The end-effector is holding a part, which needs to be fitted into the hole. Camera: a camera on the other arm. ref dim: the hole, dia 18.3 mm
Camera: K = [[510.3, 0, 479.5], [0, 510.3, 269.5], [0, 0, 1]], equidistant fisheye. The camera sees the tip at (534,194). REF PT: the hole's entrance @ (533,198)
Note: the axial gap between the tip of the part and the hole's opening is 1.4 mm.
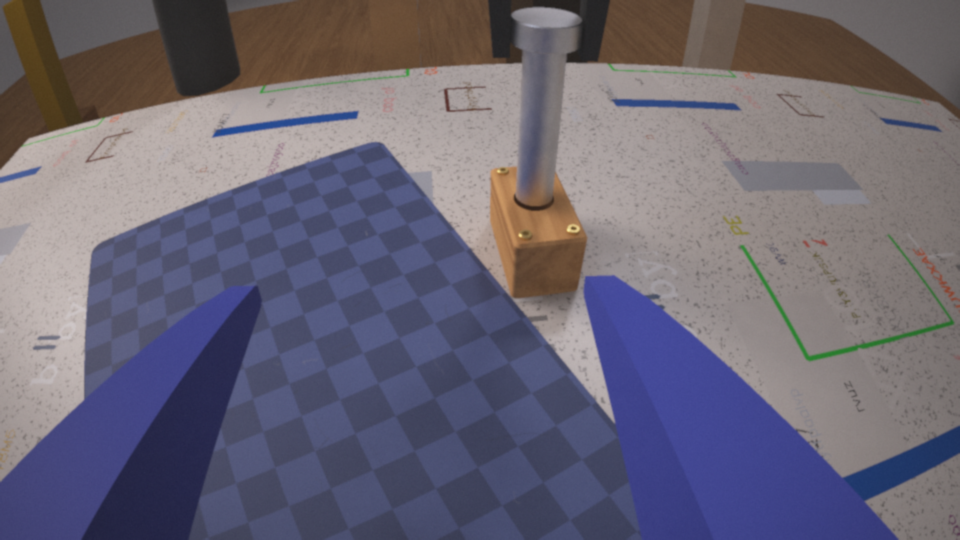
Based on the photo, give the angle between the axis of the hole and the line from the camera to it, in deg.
53°

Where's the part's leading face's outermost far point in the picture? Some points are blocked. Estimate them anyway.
(534,184)

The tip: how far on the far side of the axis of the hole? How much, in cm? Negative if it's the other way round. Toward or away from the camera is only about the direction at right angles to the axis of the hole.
0.08

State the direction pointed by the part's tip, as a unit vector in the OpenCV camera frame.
[0.00, 0.71, 0.71]

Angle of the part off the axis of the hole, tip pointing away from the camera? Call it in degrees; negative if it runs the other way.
0

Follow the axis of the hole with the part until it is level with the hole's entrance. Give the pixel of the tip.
(533,197)

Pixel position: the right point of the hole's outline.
(554,200)

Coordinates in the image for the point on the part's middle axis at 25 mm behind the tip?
(537,146)

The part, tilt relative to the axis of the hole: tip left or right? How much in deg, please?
0°

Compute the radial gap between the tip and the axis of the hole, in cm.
0.08 cm
